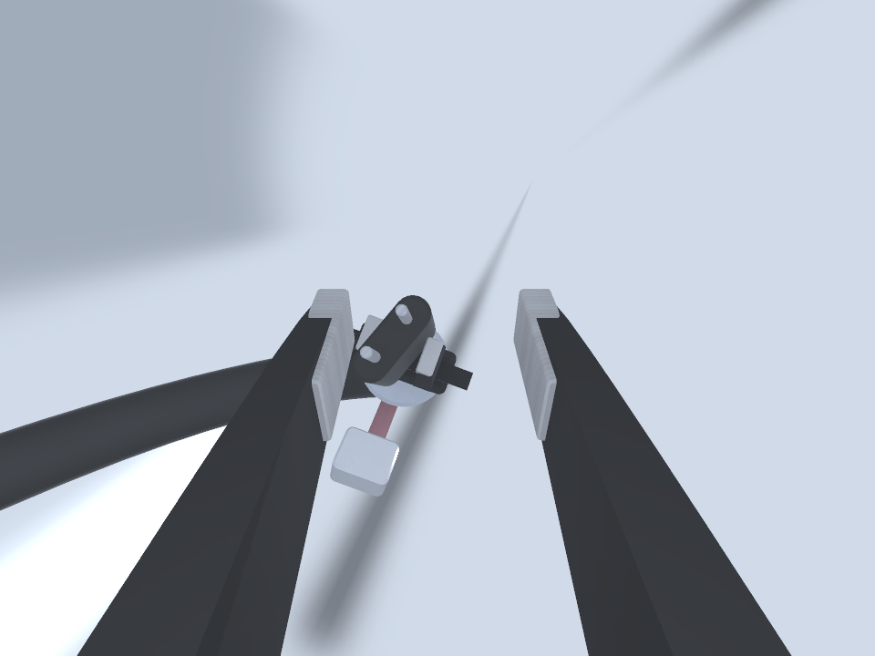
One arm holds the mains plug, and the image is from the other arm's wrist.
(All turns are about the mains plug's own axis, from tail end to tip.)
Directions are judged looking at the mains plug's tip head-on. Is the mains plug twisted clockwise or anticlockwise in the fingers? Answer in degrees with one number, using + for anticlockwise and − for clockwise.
-19

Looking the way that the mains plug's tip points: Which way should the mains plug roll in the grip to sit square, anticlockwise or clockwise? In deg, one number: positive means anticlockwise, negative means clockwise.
-19
